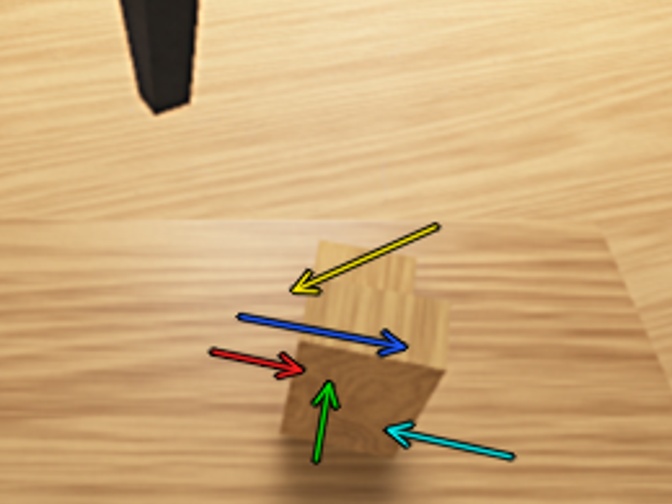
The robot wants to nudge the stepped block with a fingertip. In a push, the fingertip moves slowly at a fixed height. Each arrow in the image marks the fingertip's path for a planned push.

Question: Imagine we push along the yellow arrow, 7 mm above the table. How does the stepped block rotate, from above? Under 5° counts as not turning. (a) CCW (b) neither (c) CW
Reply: a
